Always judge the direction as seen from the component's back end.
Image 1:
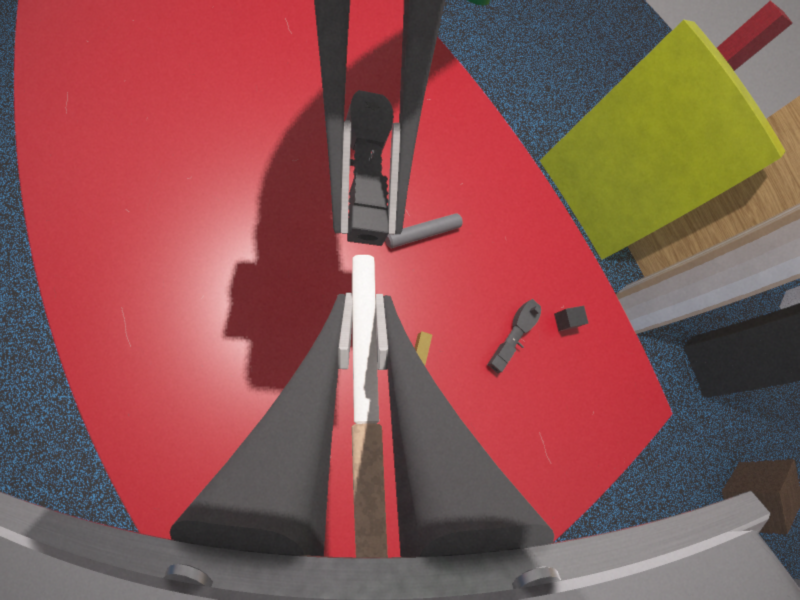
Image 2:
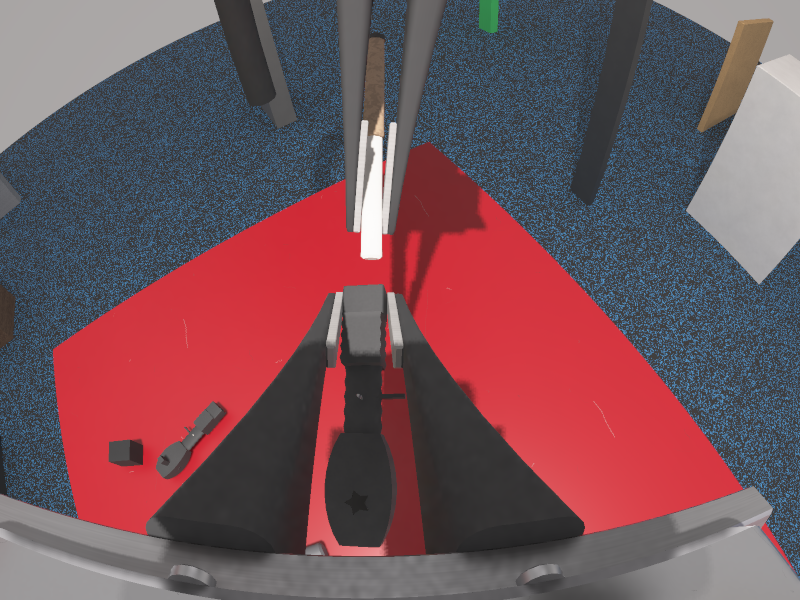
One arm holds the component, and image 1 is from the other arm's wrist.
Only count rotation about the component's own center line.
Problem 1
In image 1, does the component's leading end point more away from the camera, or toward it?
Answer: Toward
